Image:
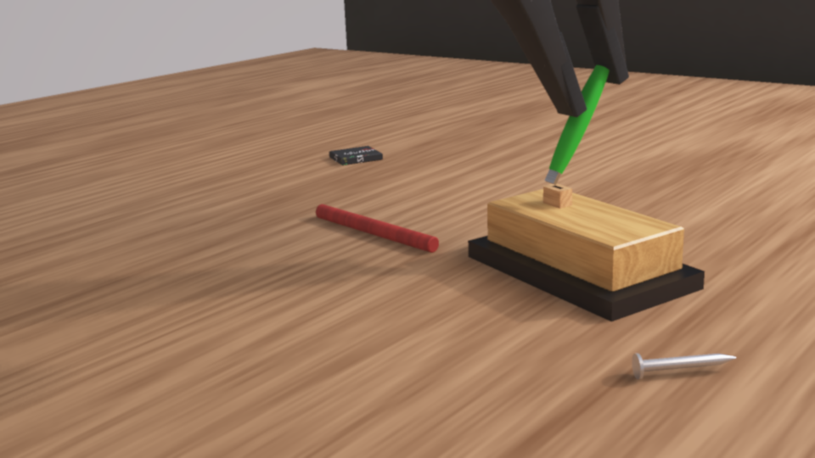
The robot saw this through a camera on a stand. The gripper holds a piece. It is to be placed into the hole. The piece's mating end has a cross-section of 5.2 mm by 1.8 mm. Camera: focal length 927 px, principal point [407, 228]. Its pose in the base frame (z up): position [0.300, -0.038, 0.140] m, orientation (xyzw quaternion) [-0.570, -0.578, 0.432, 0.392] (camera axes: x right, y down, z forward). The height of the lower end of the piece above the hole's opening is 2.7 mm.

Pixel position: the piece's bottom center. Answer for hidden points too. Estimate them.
[550, 182]

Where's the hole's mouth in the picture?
[557, 187]

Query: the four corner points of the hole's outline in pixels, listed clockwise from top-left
[551, 186], [555, 185], [564, 188], [560, 189]

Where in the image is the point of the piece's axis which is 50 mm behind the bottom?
[601, 70]

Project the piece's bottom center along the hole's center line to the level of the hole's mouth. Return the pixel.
[550, 189]

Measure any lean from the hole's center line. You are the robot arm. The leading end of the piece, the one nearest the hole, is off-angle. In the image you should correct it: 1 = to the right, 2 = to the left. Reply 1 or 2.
1

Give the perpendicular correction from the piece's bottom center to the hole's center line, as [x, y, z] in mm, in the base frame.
[-2.5, 3.3, 0.0]

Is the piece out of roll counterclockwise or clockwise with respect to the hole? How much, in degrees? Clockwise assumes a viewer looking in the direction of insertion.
Unclear from this view: probably between 17° clockwise and 19° counterclockwise. A closer look or another angle would help.

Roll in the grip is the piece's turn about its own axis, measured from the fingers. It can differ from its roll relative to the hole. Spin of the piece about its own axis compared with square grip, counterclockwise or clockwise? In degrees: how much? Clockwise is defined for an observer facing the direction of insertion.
Can't tell exactly from this view: somewhere between 21° clockwise and 15° counterclockwise. I'd look again from closer, or from another side.

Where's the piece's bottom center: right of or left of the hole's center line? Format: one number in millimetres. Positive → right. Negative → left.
-3.1

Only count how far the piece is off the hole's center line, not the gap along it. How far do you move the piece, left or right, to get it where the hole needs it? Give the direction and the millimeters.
3.1 mm right

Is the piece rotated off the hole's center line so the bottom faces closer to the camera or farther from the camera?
closer

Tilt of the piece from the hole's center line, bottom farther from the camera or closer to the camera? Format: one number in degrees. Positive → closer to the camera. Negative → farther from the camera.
22

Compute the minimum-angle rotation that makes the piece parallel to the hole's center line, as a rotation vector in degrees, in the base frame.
[26, 18, 0]

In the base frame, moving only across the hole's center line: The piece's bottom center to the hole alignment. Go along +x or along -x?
-x

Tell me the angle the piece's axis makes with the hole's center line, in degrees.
32°
